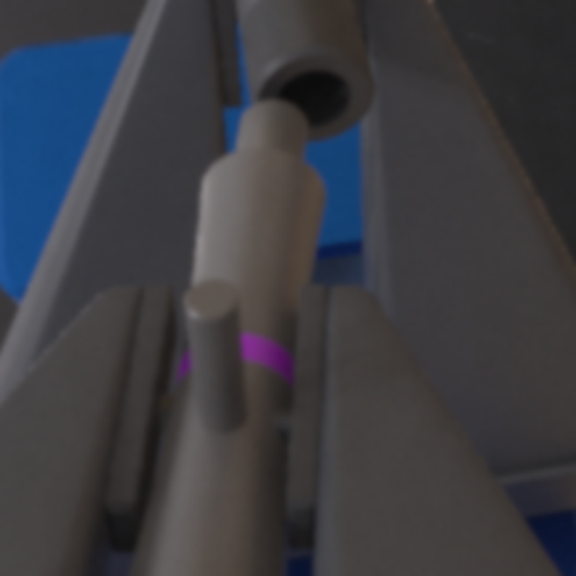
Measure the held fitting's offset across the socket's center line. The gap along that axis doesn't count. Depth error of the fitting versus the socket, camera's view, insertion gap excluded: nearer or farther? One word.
farther
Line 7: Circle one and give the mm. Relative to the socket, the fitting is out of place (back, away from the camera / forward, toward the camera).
Back, away from the camera, 0.7 mm
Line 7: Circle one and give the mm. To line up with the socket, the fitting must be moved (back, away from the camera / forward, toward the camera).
Forward, toward the camera, 0.7 mm
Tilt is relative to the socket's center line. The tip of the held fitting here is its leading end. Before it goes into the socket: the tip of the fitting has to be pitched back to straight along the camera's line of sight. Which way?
Toward the lens
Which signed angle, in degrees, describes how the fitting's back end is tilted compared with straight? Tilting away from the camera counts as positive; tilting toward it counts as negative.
-2°
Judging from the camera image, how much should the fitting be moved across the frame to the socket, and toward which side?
3.0 mm toward the right
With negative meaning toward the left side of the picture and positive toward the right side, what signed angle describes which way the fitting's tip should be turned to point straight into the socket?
-11°
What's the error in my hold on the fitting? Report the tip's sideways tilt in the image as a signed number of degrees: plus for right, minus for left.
11°
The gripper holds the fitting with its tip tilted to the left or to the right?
The tip is tilted to the right.
